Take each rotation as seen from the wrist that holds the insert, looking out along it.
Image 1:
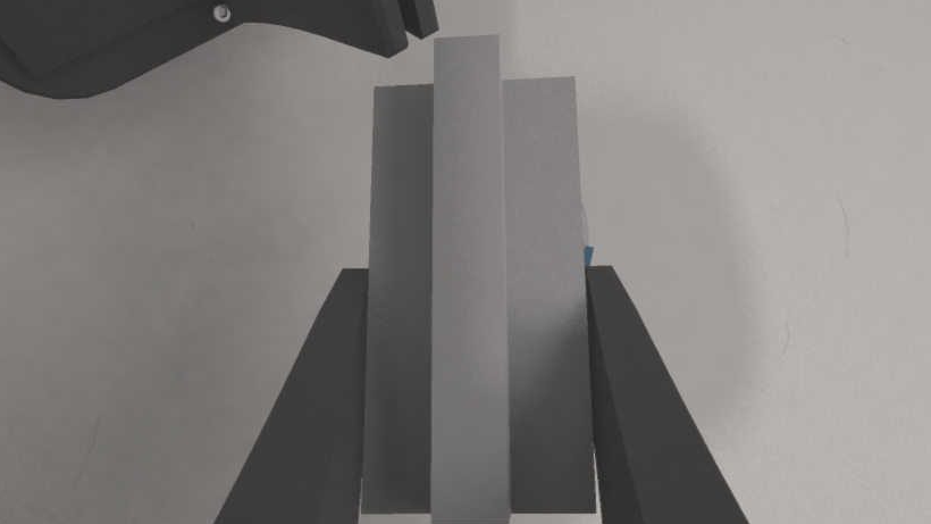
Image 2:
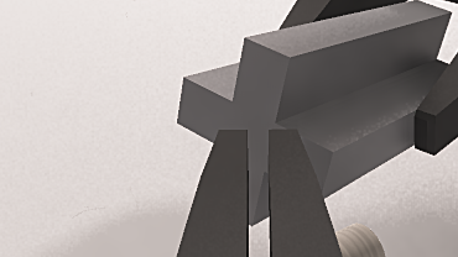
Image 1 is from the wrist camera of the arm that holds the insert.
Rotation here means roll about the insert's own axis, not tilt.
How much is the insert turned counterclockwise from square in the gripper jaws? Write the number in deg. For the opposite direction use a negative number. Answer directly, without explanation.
4

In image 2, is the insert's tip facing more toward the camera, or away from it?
Toward

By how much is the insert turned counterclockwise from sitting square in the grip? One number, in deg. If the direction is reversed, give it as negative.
4
